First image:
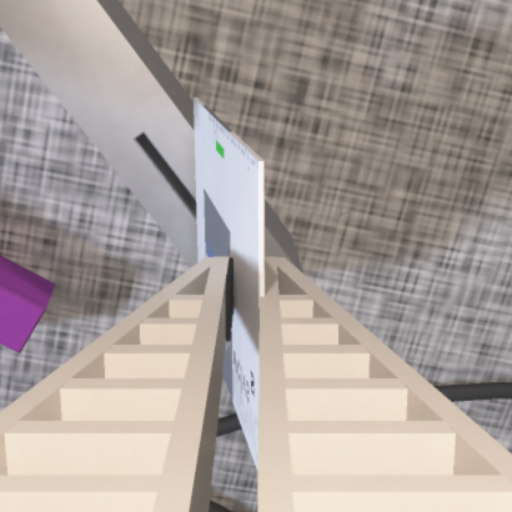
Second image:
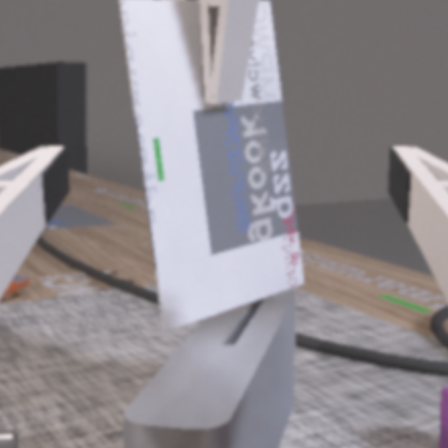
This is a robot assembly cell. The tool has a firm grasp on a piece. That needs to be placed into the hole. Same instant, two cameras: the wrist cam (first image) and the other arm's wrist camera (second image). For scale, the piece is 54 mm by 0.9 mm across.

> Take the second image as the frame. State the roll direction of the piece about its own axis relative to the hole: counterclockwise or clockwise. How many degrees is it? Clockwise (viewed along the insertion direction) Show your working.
Across its leading end, its midline runs from [168, 330] to [300, 284]
Matched to the hole, that would run from [219, 331] to [255, 285]
So it's rolled about 35° clockwise
Answer: Clockwise, 35 degrees
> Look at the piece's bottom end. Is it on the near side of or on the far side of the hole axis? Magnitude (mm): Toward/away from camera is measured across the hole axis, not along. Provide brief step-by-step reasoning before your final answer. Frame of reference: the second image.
The second image: leading end at [239, 305], hole at [248, 315]
The first image: leading end at [198, 207], hole at [206, 223]
Let g be the gap along the axis, d the offset away from the second image's camera, and s the offset to the right in the second image
s ≈ -2.7 mm
In the second image it looks 2.6 mm out along the axis: 0.96 g + 0.27 d = 2.6
In the first image it looks -1.9 mm across the axis (right is positive): 0.7 d - 0.72 s = -1.9
Solving: g = 4.3 mm, d = -5.5 mm
Answer: Near side, 5.5 mm
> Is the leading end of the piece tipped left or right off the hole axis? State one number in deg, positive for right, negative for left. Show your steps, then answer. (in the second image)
Leading end at [239, 305]
50 mm back along its center line: [216, 129]
If it were straight, that would be at [240, 128]
The difference has a component of 23.8 px left
At about 3.61 px/mm, that's 23.8 / 3.61 = 6.6 mm
Its tail end leans asin(6.6 / 50) = 8° that way, so its leading end points right
Answer: 8
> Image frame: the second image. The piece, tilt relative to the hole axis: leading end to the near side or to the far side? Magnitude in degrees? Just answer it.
Near side, 2 degrees
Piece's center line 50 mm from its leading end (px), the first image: [228, 264]
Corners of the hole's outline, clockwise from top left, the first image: [135, 139], [143, 133], [272, 301], [264, 306]
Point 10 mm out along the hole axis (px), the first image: [207, 236]
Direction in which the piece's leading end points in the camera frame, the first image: [-0.19, -0.30, 0.94]
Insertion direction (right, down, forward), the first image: [-0.07, -0.37, 0.93]
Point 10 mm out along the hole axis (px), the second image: [248, 281]
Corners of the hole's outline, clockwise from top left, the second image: [260, 291], [268, 292], [233, 344], [223, 344]
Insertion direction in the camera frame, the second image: [-0.01, 1.00, 0.09]
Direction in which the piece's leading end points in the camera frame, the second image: [0.12, 0.99, 0.06]
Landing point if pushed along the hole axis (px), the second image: [239, 320]
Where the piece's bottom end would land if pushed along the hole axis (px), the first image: [198, 202]
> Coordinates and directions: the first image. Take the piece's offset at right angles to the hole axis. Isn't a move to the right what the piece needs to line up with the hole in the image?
Yes
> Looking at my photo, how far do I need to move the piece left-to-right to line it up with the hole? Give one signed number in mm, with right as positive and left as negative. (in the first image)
+2.0 mm
